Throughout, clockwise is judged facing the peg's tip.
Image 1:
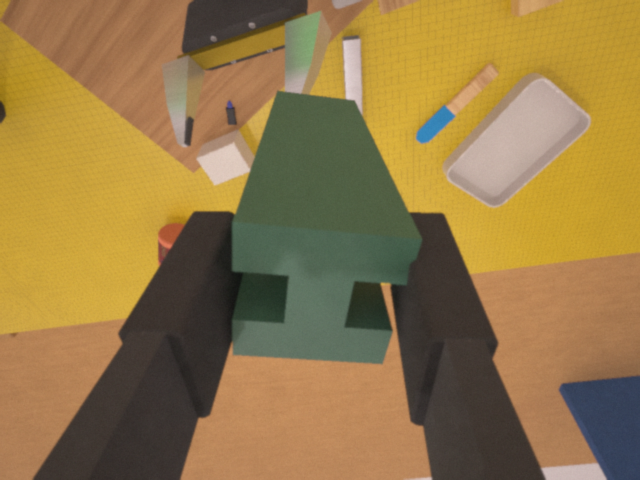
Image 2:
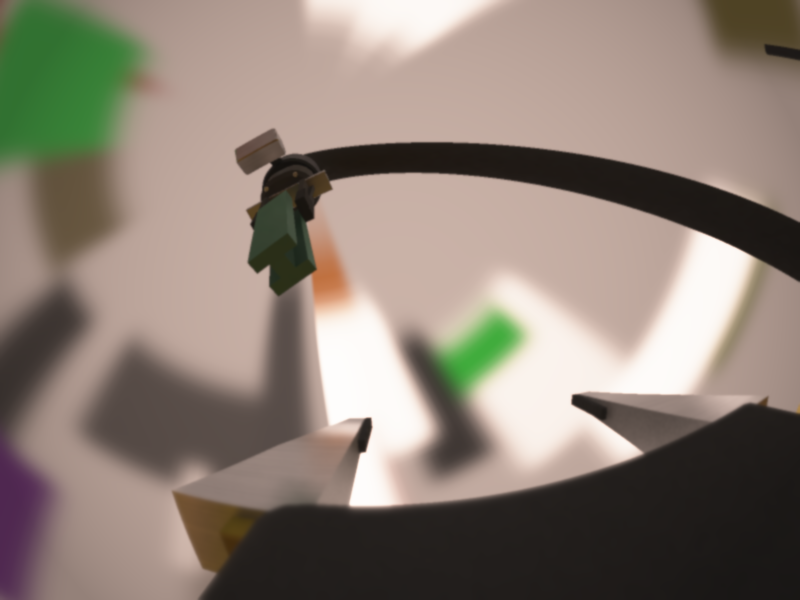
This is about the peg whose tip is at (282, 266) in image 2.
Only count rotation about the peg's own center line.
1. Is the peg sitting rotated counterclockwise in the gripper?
Yes
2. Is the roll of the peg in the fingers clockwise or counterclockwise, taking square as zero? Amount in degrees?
8° counterclockwise
